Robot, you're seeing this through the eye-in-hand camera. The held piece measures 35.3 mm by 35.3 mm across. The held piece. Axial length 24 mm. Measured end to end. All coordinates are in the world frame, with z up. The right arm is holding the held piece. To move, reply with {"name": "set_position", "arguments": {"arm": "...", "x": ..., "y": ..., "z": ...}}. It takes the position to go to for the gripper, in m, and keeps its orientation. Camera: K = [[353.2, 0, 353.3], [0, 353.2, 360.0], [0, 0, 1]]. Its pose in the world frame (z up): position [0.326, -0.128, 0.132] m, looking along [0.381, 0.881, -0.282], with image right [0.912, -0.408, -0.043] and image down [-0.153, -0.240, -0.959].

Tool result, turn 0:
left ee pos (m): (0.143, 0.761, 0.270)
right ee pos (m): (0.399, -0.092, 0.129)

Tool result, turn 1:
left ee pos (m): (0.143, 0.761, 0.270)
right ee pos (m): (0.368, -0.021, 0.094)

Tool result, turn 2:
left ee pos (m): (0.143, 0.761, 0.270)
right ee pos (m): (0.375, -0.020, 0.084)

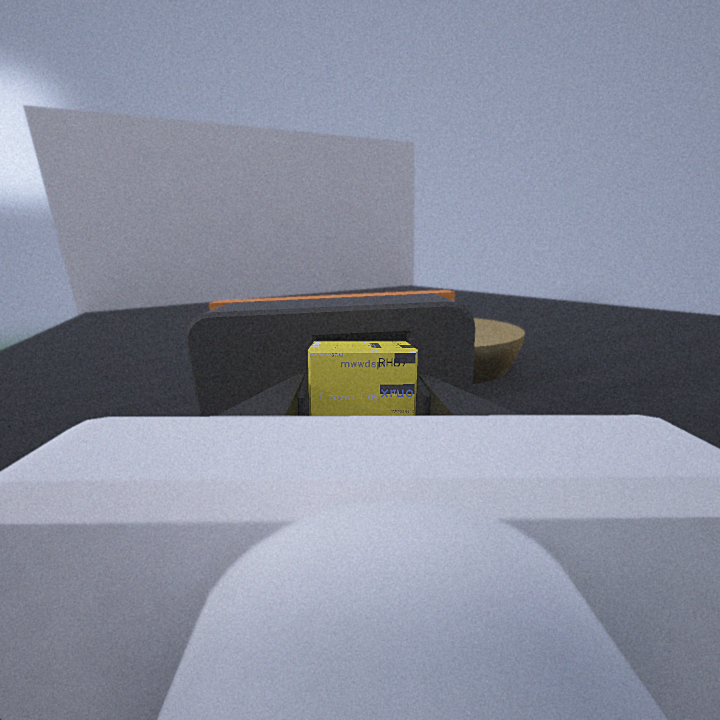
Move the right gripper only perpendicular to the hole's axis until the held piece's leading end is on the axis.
{"name": "set_position", "arguments": {"arm": "right", "x": 0.377, "y": -0.021, "z": 0.081}}
